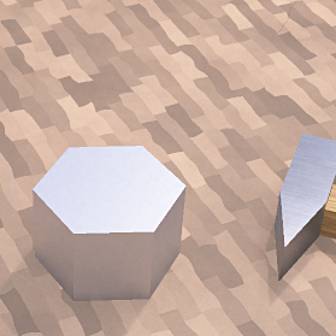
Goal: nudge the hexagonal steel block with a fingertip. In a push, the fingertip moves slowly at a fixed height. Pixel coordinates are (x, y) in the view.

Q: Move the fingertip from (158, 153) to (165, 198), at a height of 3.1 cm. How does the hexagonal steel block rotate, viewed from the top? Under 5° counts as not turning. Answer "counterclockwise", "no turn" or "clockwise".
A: clockwise

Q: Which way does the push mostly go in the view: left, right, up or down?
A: down
